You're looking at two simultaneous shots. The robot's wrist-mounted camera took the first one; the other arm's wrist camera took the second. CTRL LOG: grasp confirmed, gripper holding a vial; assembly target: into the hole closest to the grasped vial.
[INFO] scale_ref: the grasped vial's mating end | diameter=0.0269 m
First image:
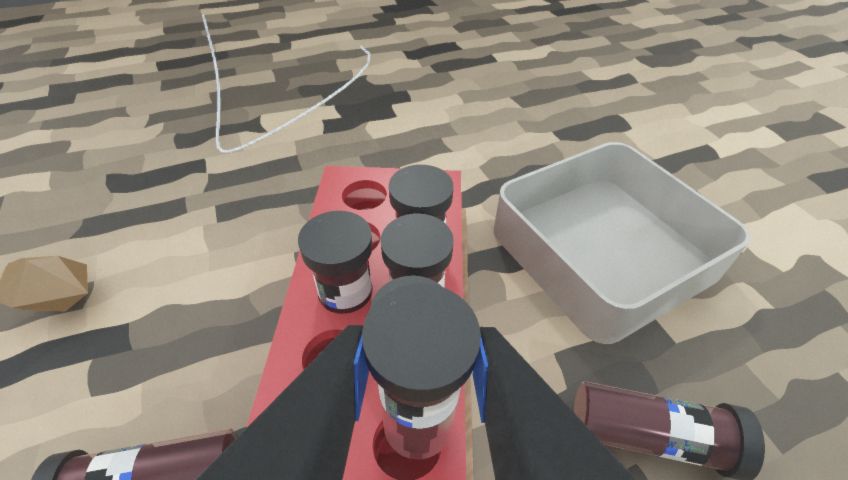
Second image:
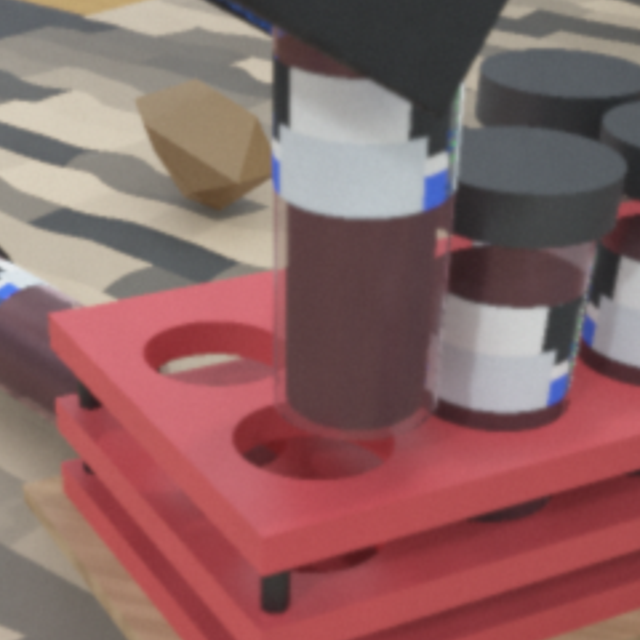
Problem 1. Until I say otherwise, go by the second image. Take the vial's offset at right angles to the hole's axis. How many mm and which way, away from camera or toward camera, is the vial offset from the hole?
0.6 mm toward the camera.
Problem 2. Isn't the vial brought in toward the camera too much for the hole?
Yes
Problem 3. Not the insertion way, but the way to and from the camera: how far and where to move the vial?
0.6 mm farther from the camera
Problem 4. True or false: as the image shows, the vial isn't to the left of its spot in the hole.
True
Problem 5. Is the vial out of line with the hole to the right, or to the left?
right
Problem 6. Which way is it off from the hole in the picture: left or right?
Right
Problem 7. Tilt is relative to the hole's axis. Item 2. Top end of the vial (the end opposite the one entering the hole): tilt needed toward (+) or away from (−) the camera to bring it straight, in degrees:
-2°
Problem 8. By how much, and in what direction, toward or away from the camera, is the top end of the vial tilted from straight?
2° toward the camera
